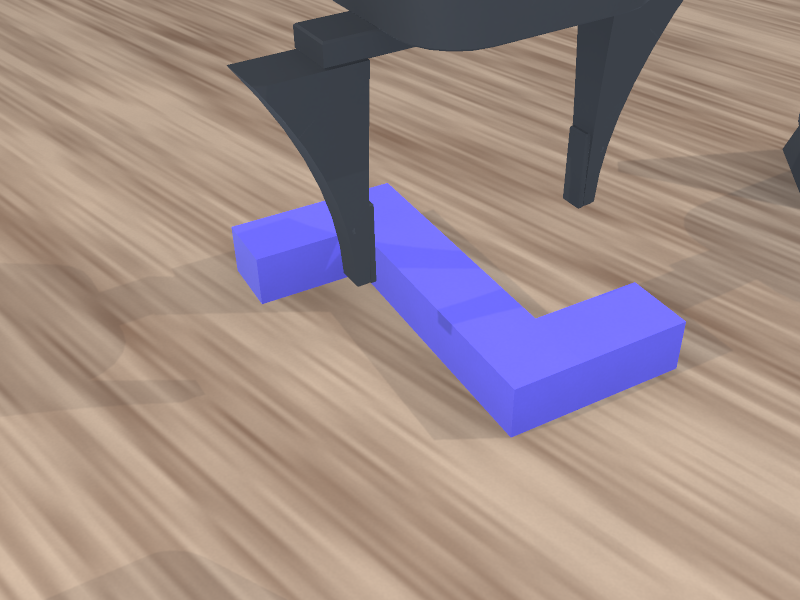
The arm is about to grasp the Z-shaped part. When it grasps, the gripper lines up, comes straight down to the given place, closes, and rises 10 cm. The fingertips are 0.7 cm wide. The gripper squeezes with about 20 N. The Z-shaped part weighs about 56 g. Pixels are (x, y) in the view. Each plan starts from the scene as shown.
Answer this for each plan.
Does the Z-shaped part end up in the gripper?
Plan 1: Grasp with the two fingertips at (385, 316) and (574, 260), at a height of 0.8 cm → Yes
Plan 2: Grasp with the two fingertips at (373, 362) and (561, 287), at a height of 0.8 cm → Yes
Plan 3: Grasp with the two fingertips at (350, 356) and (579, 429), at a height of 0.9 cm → No
